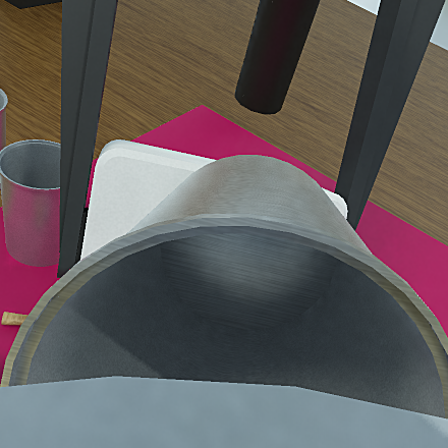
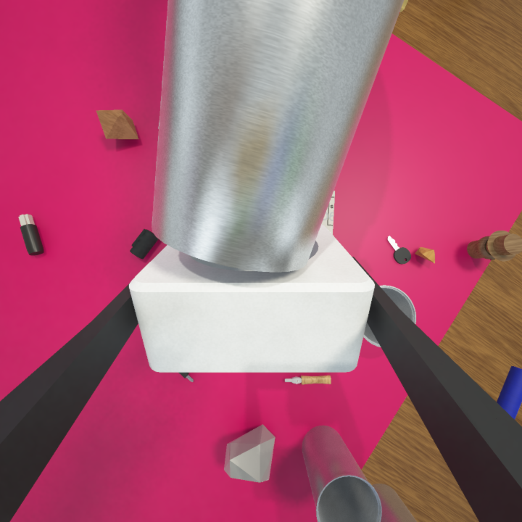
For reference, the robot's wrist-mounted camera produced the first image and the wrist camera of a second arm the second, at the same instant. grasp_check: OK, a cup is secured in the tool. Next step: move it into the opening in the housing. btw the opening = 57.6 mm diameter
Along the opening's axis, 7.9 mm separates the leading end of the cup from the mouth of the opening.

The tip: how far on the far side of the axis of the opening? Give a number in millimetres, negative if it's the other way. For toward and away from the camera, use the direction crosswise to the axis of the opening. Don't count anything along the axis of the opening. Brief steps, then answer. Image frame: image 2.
Image 2: tip at (234, 239), opening at (252, 242)
Image 1: tip at (249, 247), opening at (212, 294)
Let g be the gap along the axis, d the offset away from image 2's camera, and s the offset to the right in image 2
s ≈ -7.3 mm
In image 2 it looks 1.1 mm out along the axis: 0.94 g + 0.34 d + 0.01 s = 1.1
In image 1 it looks -7.9 mm out along the axis: 0.39 g + 0.79 d - 0.47 s = -7.9
Solving: g = 7.8 mm, d = -18.2 mm
Answer: -18.2
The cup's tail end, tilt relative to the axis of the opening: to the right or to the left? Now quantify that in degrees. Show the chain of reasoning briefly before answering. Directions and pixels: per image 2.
Tip at (234, 239)
50 mm back along its center line: (269, 79)
If it were straight, that would be at (225, 67)
The difference has a component of 44.0 px to the right
At about 3.51 px/mm, that's 44.0 / 3.51 = 12.5 mm
Its tail end leans asin(12.5 / 50) = 14° that way, so its tip points to the left
Answer: 14 degrees right
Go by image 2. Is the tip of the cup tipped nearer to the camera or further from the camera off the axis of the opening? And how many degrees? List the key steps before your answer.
If it were straight, the cup would be seen about 71° from end-on
It's seen about 75° from end-on
Its tail end leans 75 - 71 = 4° further from the camera, so its tip points nearer to the camera
Answer: 4 degrees nearer
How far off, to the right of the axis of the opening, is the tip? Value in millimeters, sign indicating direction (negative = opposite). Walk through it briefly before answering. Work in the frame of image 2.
Tip at (234, 239), opening at (252, 242)
Gap along the axis ≈ 7.9 mm
Pushed straight in, it lands at (235, 259)
Its miss has a component of 17.8 px to the left
Scale that way ≈ 2.44 px/mm
Offset = 17.8 / 2.44 = 7.3 mm
Answer: -7.3
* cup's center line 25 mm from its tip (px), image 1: (247, 278)
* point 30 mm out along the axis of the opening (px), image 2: (251, 170)
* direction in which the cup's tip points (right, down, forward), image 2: [-0.25, 0.92, 0.32]
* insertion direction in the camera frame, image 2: [0.00, 0.91, 0.41]
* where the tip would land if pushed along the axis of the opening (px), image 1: (243, 240)
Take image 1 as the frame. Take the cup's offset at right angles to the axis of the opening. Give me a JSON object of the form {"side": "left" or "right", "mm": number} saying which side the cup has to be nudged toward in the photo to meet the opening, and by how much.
{"side": "left", "mm": 10.2}
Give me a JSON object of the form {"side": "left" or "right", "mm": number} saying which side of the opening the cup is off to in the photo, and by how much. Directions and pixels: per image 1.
{"side": "right", "mm": 10.2}
